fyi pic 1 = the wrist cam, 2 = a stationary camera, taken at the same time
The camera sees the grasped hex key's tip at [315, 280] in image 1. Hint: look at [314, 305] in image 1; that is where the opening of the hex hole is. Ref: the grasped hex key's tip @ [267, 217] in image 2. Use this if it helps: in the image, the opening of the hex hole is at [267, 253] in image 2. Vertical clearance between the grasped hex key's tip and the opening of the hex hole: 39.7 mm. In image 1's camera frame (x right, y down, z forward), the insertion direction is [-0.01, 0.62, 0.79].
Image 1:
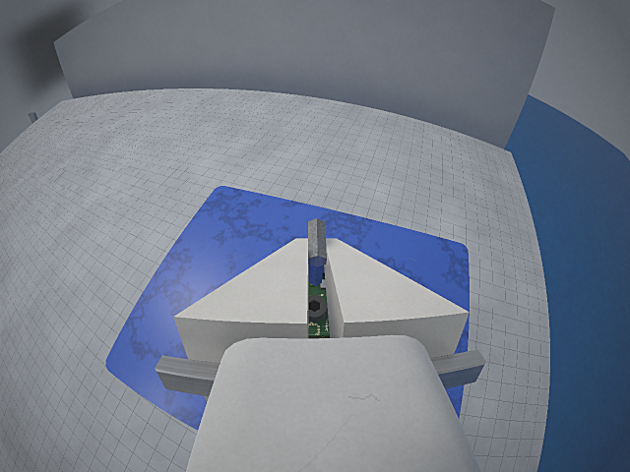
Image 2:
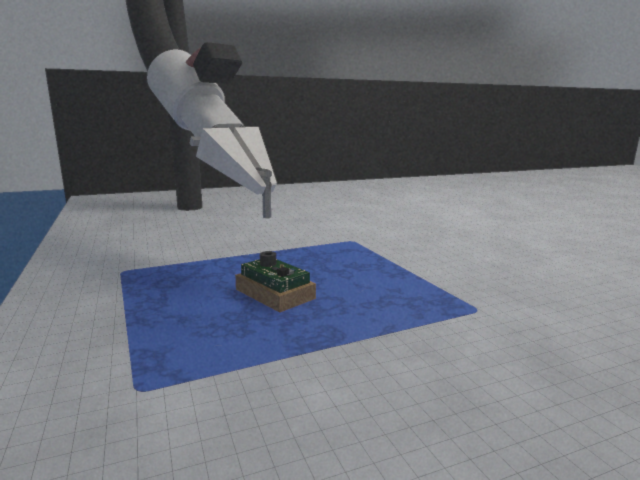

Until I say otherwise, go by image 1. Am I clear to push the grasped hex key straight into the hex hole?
Yes. It's lined up and straight, so guide it straight in.
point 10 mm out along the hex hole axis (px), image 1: [314, 300]
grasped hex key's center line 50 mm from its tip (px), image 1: [316, 227]
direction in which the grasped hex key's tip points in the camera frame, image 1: [-0.01, 0.62, 0.79]
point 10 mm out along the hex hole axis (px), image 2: [267, 244]
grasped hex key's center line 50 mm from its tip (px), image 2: [266, 169]
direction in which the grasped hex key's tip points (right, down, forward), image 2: [-0.01, 0.96, 0.29]
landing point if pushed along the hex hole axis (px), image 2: [267, 253]
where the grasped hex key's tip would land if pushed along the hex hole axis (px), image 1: [314, 305]
